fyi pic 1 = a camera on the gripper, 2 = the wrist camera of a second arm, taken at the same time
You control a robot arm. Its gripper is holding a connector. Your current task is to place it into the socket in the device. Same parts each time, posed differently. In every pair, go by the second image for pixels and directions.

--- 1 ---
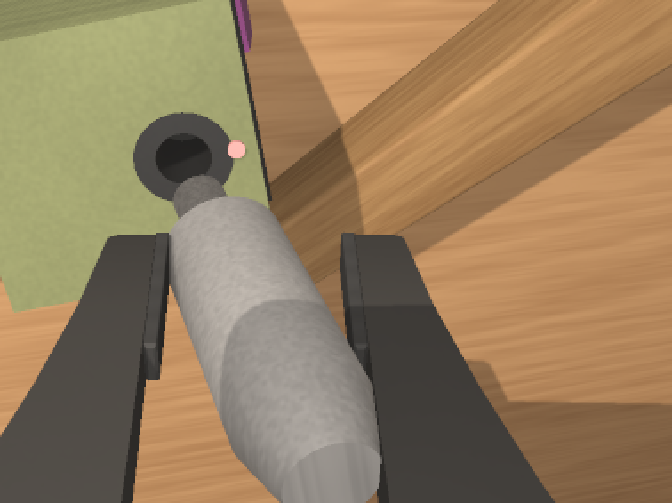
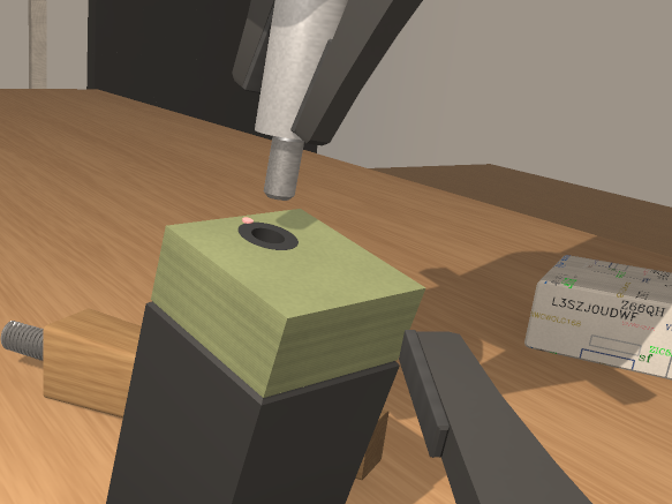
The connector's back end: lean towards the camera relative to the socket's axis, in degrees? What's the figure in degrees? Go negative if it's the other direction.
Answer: -10
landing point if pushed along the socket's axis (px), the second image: (268, 232)
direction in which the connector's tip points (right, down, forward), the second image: [-0.12, 0.93, 0.36]
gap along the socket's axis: 6.7 mm

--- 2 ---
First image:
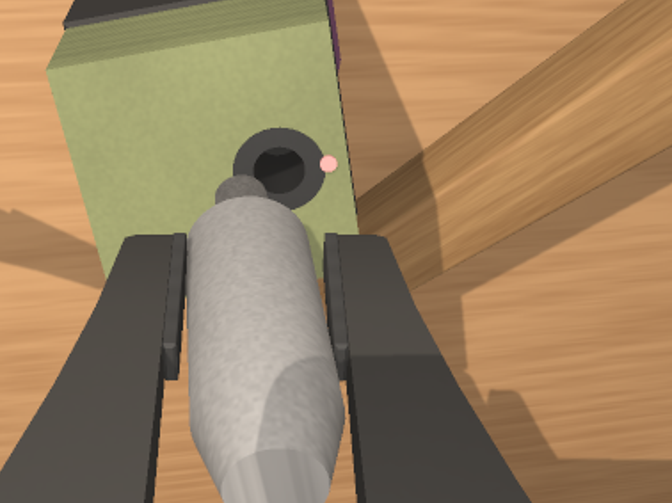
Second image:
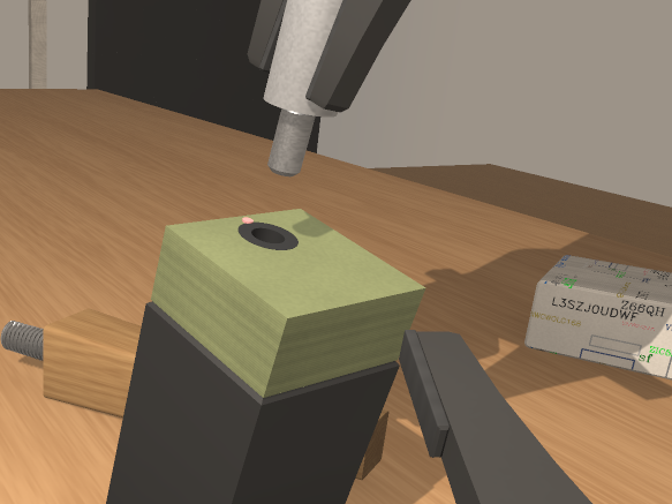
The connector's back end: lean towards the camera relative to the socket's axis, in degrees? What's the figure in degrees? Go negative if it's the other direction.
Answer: -5
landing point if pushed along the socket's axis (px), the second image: (262, 248)
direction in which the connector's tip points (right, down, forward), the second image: [-0.19, 0.87, 0.46]
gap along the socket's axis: 13.9 mm

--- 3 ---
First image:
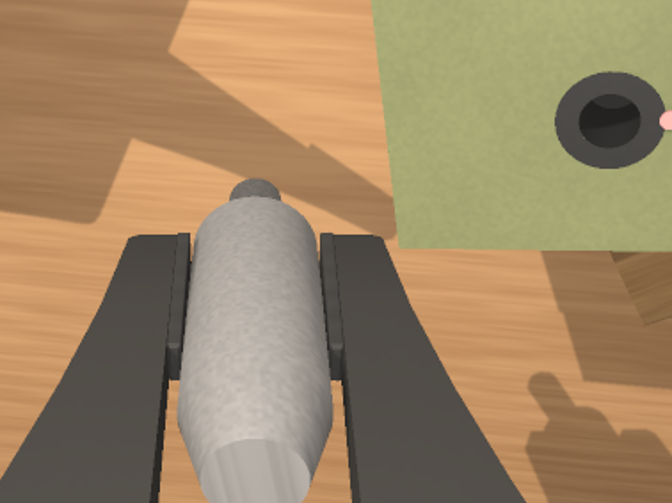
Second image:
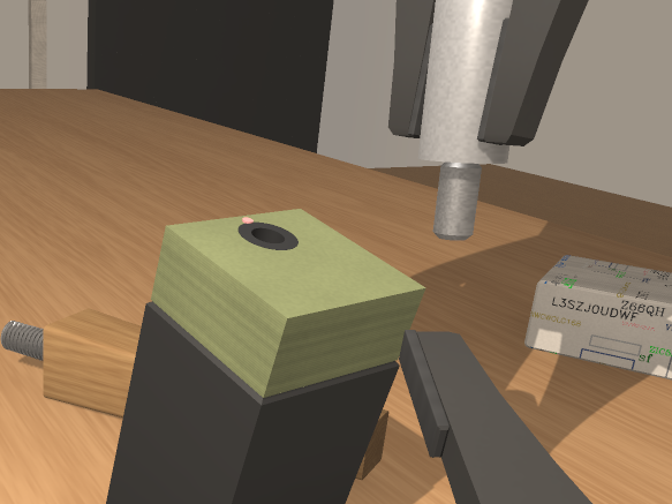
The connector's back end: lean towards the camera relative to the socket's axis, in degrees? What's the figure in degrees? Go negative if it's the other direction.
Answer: -13
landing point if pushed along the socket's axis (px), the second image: (414, 334)
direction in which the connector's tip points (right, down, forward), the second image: [-0.03, 0.96, 0.28]
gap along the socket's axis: 16.4 mm

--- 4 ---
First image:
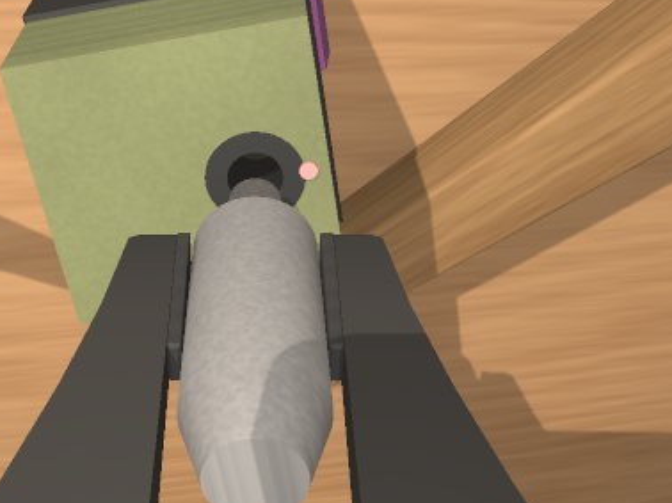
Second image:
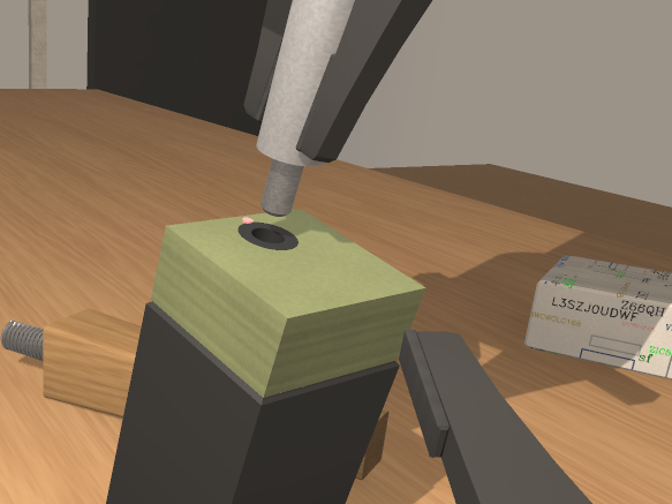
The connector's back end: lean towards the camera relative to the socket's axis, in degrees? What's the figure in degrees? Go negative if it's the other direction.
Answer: 0
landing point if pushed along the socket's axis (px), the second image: (268, 235)
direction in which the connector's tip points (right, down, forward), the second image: [-0.17, 0.83, 0.53]
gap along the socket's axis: 4.6 mm
